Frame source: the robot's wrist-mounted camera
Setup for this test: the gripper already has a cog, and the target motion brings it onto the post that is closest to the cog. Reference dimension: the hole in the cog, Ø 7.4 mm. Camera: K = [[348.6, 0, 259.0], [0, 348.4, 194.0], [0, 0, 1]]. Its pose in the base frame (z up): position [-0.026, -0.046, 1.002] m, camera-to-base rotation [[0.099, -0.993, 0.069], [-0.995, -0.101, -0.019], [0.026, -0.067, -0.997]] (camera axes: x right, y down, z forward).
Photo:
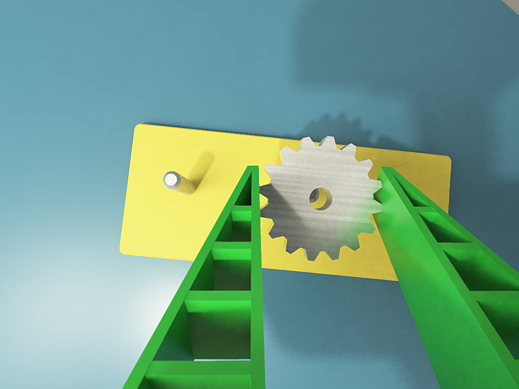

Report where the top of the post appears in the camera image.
[311, 193]
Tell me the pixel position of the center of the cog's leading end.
[315, 197]
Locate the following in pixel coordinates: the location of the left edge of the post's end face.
[305, 193]
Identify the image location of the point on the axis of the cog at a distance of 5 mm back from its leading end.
[318, 198]
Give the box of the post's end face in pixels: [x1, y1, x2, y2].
[305, 188, 316, 199]
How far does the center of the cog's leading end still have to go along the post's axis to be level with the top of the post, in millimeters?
Unclear when looking along the axis: roughly 0 to 15 mm. A look from the side would help.
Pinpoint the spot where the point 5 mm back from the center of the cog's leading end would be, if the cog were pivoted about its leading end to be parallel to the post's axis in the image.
[318, 197]
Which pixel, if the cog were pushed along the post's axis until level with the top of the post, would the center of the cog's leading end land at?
[311, 199]
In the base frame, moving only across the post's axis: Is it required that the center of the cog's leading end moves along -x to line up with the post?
no
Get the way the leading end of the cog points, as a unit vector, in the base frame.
[0.10, 0.01, -1.00]
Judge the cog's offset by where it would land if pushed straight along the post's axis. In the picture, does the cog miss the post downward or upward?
It misses downward in the picture.
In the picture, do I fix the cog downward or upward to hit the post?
Fix it upward in the picture.
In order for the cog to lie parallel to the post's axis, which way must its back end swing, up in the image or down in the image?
up
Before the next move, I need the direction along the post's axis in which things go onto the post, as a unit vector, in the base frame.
[0.00, 0.00, -1.00]
